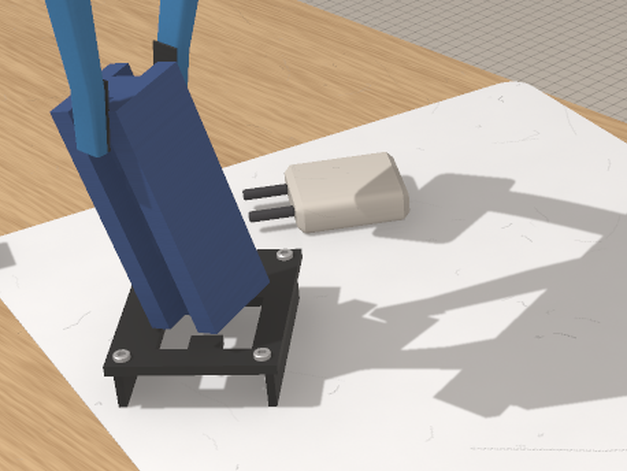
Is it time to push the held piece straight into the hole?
Not yet. Tilt the held piece's tail end 15° right and 3° toward the camera, pivoting on its tip. Roll it 31° counterclockwise, as seen from its tail end. Move the held piece 1 mm left. Then slide it straight in.
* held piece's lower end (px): x=211, y=304
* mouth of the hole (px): x=210, y=322
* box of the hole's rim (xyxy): [156, 297, 263, 349]
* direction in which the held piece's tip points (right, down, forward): [0.33, 0.77, 0.55]
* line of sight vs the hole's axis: 59°
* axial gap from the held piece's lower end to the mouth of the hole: 7 mm
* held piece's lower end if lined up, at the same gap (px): x=208, y=305
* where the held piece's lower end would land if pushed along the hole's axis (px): x=213, y=322
